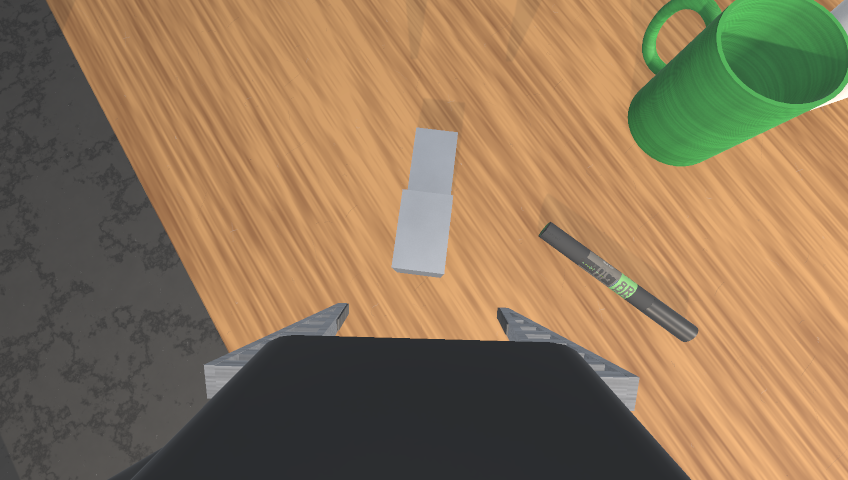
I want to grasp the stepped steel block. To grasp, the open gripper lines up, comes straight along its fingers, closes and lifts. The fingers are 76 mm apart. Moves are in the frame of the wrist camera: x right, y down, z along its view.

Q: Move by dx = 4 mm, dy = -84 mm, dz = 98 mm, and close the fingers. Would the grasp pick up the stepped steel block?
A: No
